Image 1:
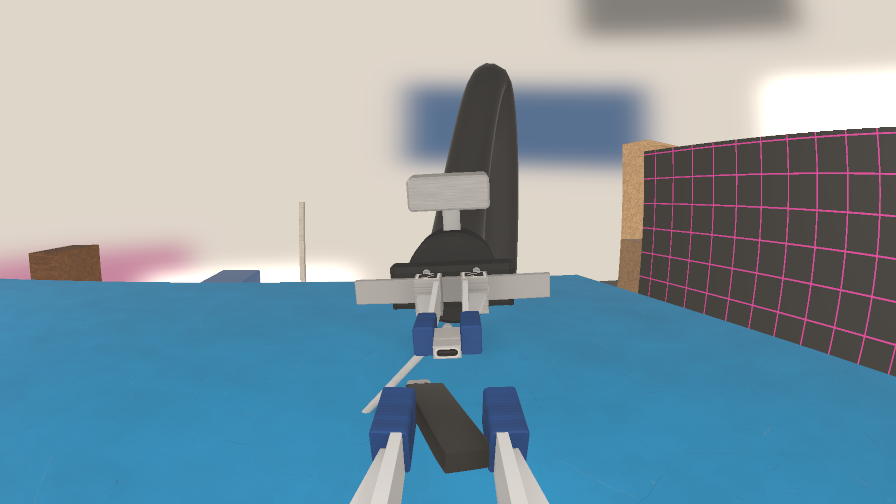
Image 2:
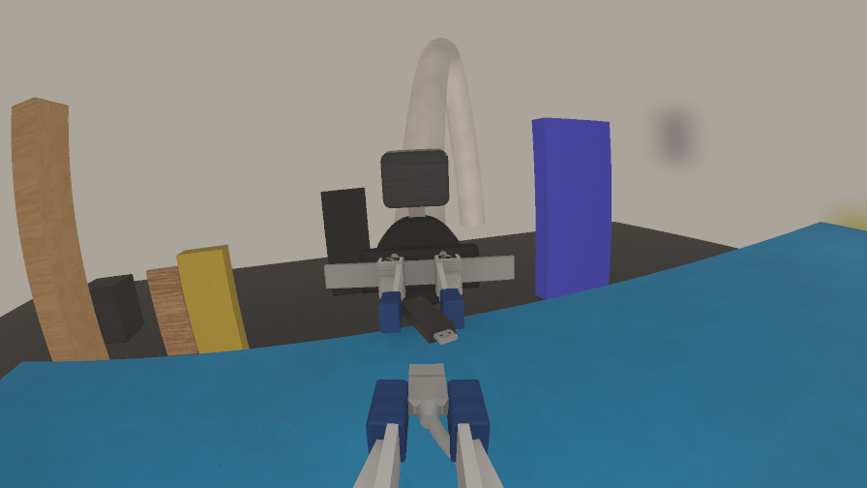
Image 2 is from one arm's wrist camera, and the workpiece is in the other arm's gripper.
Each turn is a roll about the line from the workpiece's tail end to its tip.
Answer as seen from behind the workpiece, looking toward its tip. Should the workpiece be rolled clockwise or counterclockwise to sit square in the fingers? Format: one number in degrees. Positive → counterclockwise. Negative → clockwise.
6
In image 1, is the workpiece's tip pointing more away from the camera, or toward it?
Away
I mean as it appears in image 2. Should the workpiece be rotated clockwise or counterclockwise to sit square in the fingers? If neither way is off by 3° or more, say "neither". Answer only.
Clockwise
